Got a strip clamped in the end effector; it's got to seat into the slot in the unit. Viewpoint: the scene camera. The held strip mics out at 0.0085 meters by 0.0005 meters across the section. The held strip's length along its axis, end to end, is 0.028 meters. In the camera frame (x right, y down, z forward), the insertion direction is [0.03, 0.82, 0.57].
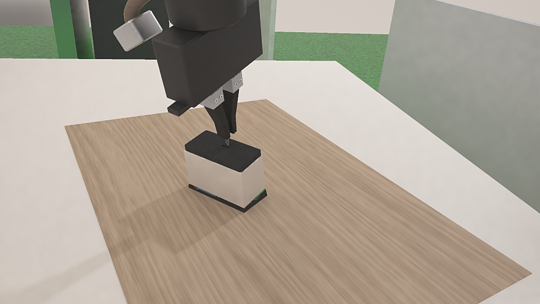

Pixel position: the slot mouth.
(226, 146)
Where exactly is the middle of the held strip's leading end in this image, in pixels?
(227, 144)
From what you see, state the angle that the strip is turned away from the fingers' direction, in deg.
19°
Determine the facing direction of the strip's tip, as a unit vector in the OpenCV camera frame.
[0.04, 0.92, 0.40]
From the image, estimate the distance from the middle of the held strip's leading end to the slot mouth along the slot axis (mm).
1 mm
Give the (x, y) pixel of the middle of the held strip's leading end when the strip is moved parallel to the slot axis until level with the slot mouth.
(227, 145)
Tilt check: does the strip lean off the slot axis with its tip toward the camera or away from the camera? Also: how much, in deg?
Hard to tell from this view: somewhere between 19° toward and 17° away. I'd look again from closer, or from another side.
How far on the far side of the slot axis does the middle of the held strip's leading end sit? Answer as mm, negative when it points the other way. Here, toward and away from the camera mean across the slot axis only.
3
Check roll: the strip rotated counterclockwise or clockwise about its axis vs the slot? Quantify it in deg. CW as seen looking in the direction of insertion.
Can't tell exactly from this view: probably between 58° clockwise and 4° clockwise. I'd look again from closer, or from another side.
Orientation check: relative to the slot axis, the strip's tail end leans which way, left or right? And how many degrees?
Unclear from this view: probably between 23° left and 14° right. A closer look or another angle would help.
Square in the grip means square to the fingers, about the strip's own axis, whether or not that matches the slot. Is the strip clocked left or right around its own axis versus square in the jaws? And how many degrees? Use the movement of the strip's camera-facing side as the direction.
Can't tell exactly from this view: probably between 52° left and 2° right. I'd look again from closer, or from another side.
